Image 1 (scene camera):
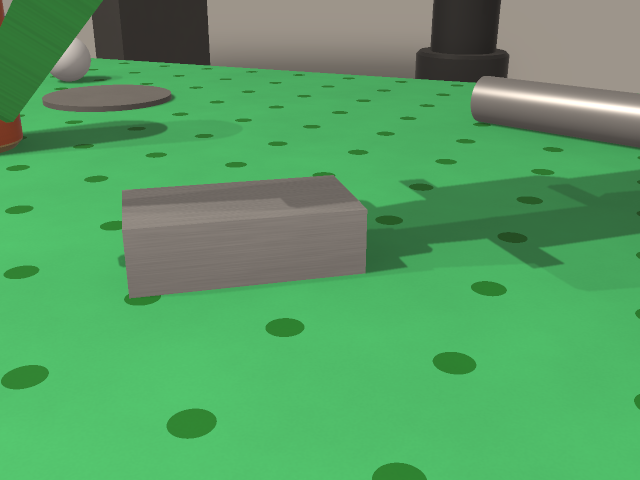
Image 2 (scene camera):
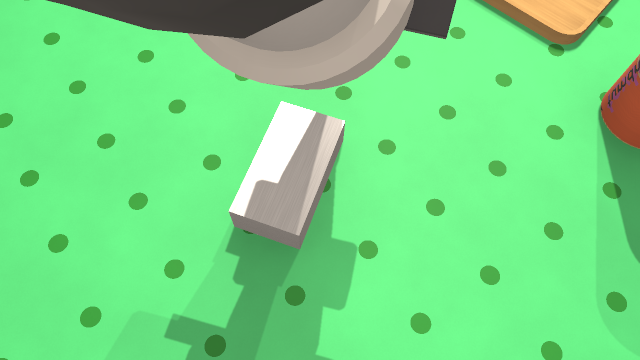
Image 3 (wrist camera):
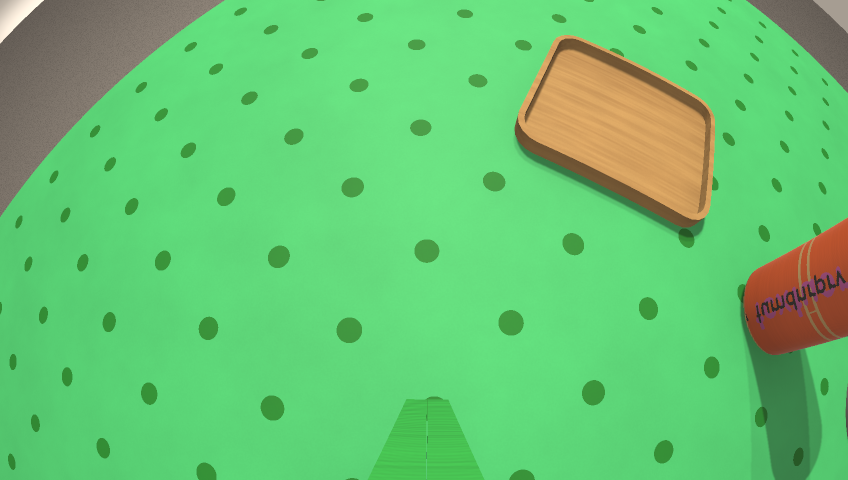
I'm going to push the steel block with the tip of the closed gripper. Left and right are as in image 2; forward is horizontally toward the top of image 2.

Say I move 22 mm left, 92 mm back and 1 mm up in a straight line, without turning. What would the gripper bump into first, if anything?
Nothing
